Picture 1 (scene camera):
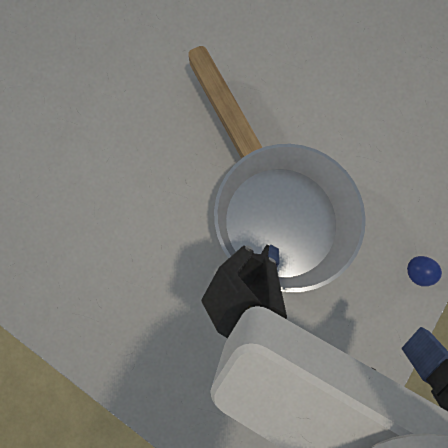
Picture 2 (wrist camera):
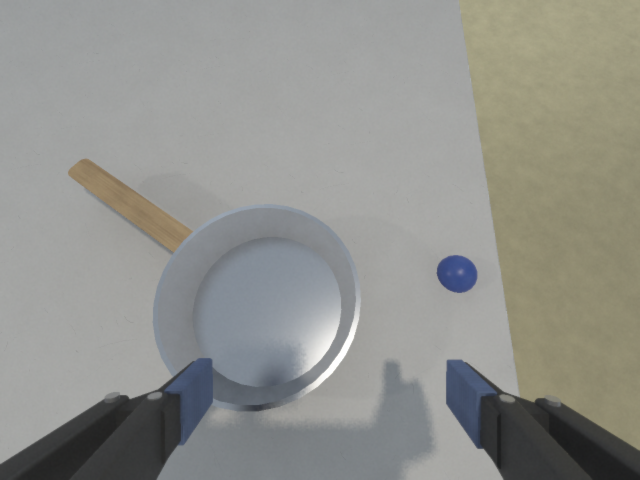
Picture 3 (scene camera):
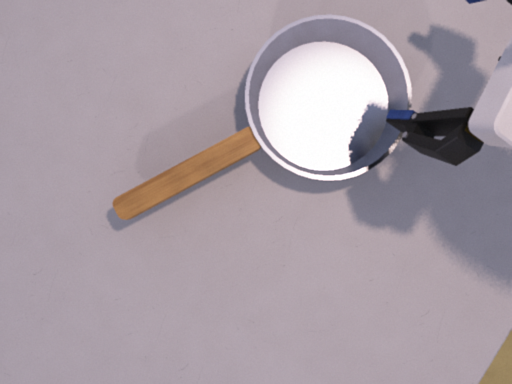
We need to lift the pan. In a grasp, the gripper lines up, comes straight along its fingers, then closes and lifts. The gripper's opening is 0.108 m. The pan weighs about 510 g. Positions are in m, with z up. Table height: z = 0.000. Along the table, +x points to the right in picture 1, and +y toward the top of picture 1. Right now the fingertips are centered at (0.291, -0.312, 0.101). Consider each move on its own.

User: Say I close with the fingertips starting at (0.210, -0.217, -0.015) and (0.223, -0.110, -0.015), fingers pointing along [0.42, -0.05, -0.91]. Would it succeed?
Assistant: No

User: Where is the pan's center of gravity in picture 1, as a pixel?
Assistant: (278, 210)

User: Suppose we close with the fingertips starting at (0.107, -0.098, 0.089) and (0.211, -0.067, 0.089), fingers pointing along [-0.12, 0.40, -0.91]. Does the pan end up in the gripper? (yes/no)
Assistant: no
